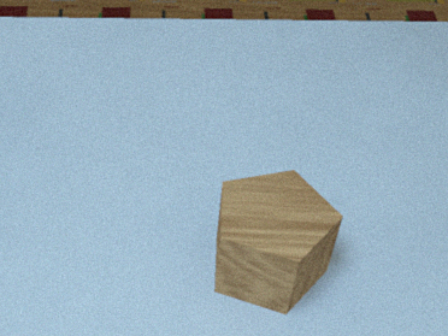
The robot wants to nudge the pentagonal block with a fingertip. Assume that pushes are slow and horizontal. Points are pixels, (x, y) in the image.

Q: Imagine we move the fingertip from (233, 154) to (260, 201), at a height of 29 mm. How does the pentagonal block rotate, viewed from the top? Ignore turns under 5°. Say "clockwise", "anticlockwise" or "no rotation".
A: no rotation
